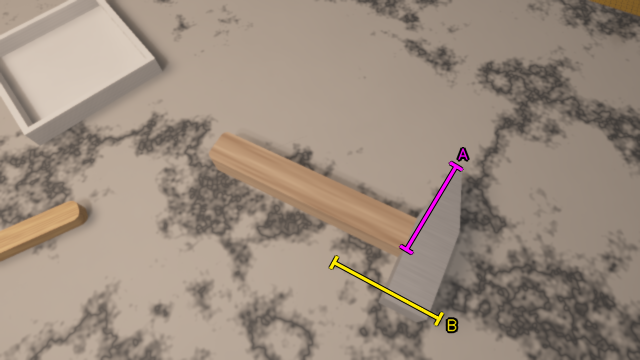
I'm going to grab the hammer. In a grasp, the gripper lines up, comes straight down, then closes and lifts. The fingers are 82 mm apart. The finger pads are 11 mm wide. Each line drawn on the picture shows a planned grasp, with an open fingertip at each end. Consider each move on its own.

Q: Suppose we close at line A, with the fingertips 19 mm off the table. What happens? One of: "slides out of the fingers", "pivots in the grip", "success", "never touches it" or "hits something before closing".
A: hits something before closing

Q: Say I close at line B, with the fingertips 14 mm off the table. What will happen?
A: It swings in the fingers, since they grip too far from its center of mass.
